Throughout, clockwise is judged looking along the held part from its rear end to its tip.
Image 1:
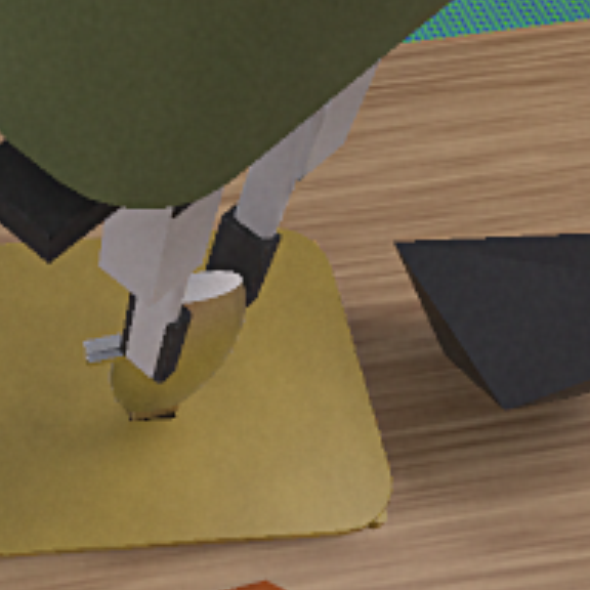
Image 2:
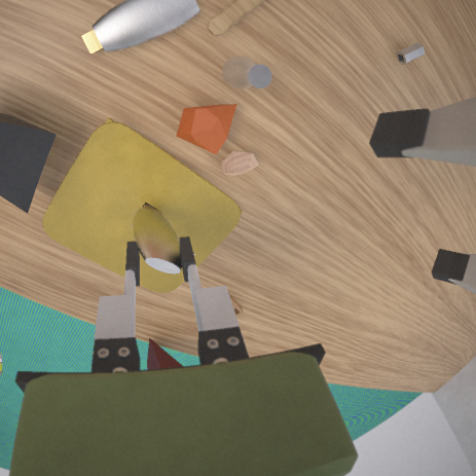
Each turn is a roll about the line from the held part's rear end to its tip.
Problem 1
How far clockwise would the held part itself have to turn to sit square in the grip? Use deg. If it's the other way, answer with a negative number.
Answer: -31

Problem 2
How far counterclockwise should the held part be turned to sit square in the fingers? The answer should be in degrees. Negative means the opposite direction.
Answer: 31

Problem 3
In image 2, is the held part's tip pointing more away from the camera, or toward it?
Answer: Away
